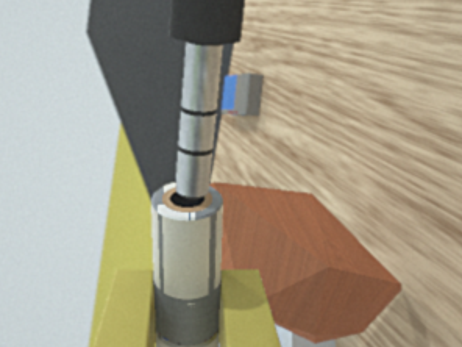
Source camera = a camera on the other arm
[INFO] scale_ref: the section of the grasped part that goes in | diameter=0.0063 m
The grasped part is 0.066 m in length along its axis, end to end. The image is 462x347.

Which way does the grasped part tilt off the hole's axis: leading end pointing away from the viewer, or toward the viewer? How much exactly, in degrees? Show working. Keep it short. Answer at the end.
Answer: If it were straight, the grasped part would be seen about 58° from end-on
It's seen about 66° from end-on
Its back end leans 66 - 58 = 8° away from the viewer, so its leading end points toward the viewer
Answer: Toward, 8 deg
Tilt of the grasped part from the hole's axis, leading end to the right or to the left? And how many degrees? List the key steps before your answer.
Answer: Leading end at [191, 194]
30 mm back along its center line: [204, 37]
If it were straight, that would be at [192, 42]
The difference has a component of 12.9 px to the right
At about 5.81 px/mm, that's 12.9 / 5.81 = 2.2 mm
Its back end leans asin(2.2 / 30) = 4° that way, so its leading end points to the left
Answer: Left, 4 deg
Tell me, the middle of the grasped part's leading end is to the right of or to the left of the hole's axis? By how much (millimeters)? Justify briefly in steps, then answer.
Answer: Leading end at [191, 194], hole at [187, 198]
Gap along the axis ≈ 0.6 mm
Pushed straight in, it lands at [191, 197]
Its miss has a component of 4.4 px to the right
Scale that way ≈ 5.21 px/mm
Offset = 4.4 / 5.21 = 0.8 mm
Answer: Right, 0.8 mm
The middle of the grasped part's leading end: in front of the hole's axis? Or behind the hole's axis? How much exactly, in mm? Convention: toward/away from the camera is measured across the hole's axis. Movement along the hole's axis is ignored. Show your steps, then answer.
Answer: Leading end at [191, 194], hole at [187, 198]
Gap along the axis ≈ 0.6 mm
Pushed straight in, it lands at [191, 197]
Its miss has a component of 1.4 px away from the viewer
Scale that way ≈ 2.78 px/mm
Offset = 1.4 / 2.78 = 0.5 mm
Answer: Behind, 0.5 mm
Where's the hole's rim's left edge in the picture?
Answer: [169, 198]
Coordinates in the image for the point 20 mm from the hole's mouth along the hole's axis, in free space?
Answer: [187, 101]
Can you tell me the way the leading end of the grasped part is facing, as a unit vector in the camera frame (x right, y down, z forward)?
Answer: [-0.07, 0.94, 0.32]
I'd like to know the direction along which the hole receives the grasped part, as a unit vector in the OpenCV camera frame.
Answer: [0.00, 0.90, 0.44]
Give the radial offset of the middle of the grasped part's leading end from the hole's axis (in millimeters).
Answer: 1.0 mm
